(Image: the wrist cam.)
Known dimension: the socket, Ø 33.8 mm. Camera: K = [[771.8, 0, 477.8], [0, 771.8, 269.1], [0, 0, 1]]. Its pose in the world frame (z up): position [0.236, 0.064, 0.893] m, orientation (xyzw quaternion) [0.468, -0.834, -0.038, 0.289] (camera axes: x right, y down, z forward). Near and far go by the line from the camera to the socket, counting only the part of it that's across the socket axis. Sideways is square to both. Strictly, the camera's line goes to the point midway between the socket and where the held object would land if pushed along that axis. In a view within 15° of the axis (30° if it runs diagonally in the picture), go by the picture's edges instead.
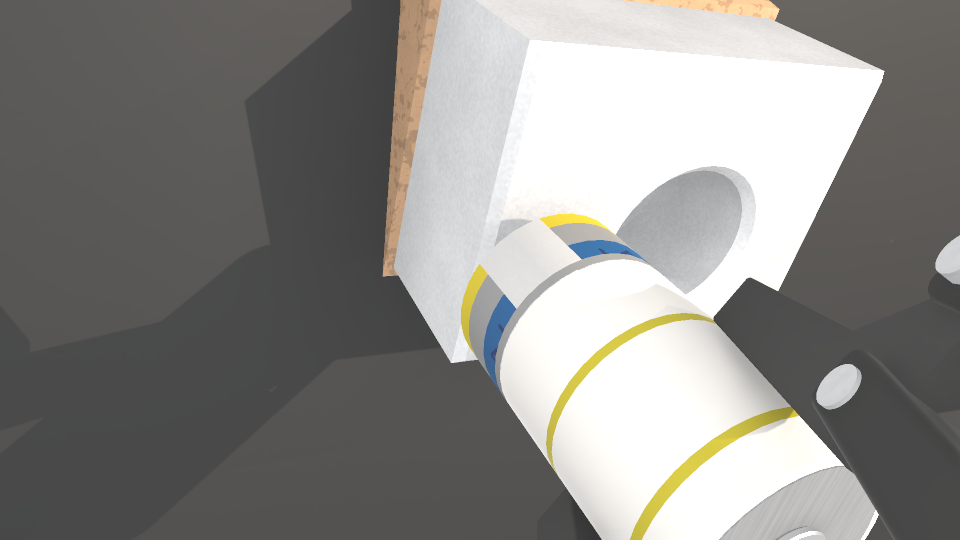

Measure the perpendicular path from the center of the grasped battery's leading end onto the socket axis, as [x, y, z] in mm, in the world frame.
[-17.4, -32.7, 0.8]
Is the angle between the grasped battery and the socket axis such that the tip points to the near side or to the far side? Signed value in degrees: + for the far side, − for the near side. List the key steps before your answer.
Tip at (543,294)
50 mm back along its center line: (722,493)
If it were straight, that would be at (719,507)
The difference has a component of 7.7 px to the near side
At about 3.38 px/mm, that's 7.7 / 3.38 = 2.3 mm
Its back end leans asin(2.3 / 50) = 3° that way, so its tip points to the far side
Answer: +3
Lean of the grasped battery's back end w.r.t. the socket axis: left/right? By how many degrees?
Right, 2°
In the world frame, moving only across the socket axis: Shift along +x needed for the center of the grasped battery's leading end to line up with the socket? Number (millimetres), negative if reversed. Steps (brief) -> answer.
Move right ≈ 25.1 mm, along [0.32, -0.93, 0.19]
Move to the far side ≈ 27.3 mm, along [-0.93, -0.34, -0.15]
x: 25.1 × 0.32 + 27.3 × -0.93 = -17.4 mm
Answer: -17.4
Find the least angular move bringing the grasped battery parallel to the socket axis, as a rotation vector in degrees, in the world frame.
[-1, -3, 0]
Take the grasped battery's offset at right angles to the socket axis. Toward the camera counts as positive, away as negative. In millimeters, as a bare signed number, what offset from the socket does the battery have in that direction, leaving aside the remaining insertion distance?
27.3
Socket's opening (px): (681,247)
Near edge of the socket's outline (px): (646,205)
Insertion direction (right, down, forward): [-0.41, -0.55, 0.73]
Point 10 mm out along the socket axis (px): (711,274)
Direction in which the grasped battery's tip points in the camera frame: [-0.41, -0.50, 0.76]
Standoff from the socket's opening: 7.5 mm
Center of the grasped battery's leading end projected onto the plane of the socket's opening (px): (524,271)
